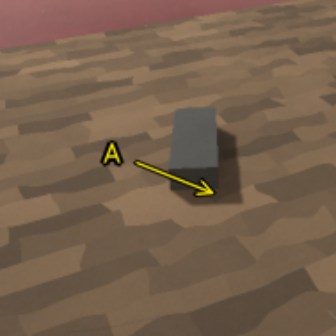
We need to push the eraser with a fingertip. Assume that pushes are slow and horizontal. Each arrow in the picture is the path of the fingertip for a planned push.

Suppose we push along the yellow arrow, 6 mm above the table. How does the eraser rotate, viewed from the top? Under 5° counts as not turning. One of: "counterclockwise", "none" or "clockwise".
counterclockwise
